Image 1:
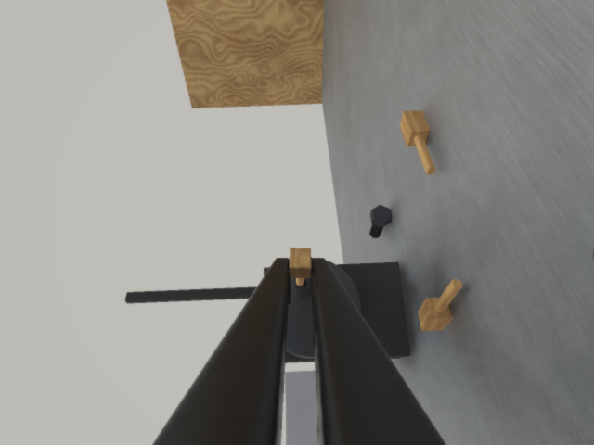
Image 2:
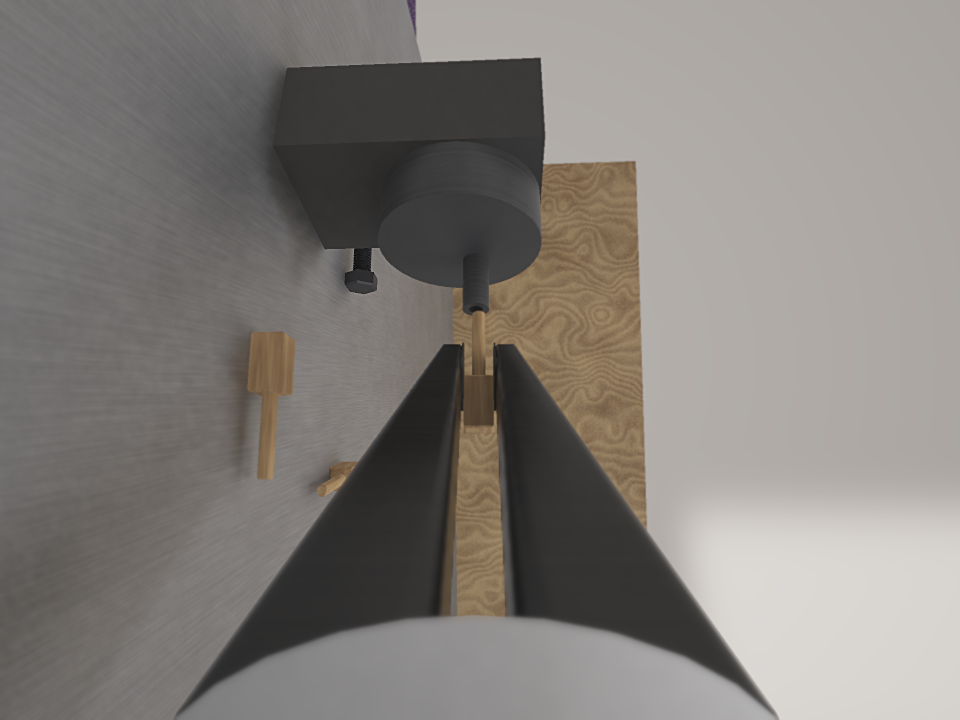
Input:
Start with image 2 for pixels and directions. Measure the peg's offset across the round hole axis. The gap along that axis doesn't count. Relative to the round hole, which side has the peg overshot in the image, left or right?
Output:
Right

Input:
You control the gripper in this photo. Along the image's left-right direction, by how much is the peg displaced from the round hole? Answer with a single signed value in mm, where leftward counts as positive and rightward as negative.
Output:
-0.9 mm

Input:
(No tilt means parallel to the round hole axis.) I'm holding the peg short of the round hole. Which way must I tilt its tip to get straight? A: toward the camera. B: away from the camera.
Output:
B

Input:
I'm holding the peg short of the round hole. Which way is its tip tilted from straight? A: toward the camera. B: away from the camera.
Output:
A
